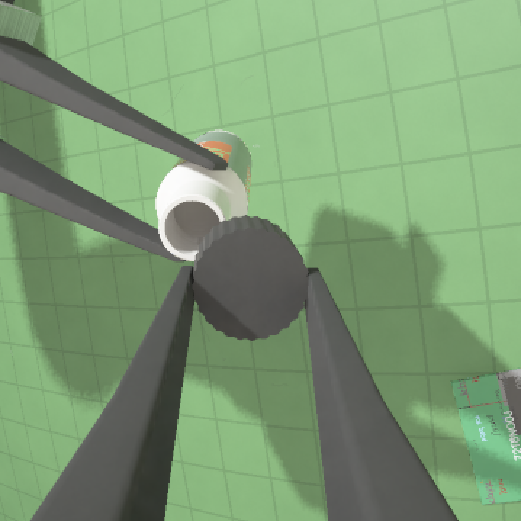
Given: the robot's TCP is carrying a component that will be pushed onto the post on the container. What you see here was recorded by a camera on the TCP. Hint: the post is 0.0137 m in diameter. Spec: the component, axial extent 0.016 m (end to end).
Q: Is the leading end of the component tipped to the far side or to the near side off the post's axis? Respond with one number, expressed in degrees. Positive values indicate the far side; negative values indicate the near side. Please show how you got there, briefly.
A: If it were straight, the component would be seen about 17° from end-on
It's seen about 12° from end-on
Its back end leans 17 - 12 = 5° to the near side, so its leading end points to the far side
So: +5
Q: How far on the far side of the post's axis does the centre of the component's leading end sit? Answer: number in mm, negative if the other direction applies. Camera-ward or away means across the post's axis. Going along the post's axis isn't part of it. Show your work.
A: Leading end at (246, 266), post at (192, 228)
Gap along the axis ≈ 3.2 mm
Pushed straight on, it lands at (246, 261)
Its miss has a component of 20.7 px to the far side
Scale that way ≈ 4.83 px/mm
Offset = 20.7 / 4.83 = 4.3 mm
So: +4.3
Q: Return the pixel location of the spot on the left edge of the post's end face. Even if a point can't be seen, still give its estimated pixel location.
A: (158, 220)
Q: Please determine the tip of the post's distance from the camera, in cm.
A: 13.9 cm
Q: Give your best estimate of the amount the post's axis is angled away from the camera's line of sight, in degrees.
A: 15 degrees
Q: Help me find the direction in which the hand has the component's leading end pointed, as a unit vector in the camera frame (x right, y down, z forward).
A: [-0.06, 0.03, 1.00]
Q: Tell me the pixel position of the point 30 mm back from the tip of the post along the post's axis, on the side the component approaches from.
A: (174, 274)
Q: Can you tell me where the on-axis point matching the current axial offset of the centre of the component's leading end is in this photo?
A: (191, 232)
